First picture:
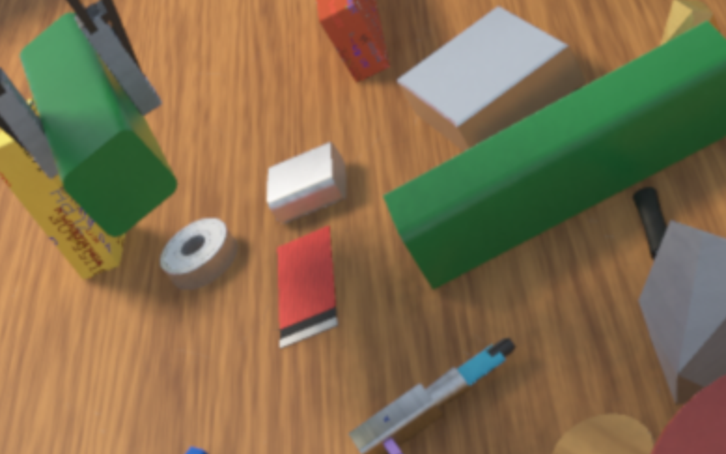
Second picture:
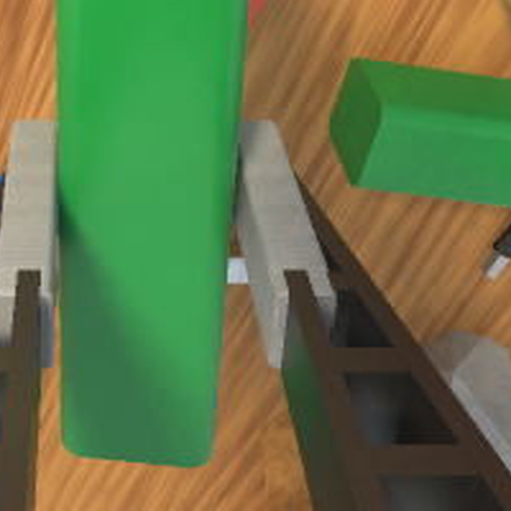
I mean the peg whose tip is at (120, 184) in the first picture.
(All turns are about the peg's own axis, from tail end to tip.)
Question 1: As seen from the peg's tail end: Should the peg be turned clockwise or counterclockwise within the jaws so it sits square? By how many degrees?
6° counterclockwise
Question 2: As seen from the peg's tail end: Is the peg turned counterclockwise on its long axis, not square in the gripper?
No
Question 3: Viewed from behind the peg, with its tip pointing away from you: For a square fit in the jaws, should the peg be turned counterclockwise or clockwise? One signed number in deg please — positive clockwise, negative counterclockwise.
-6
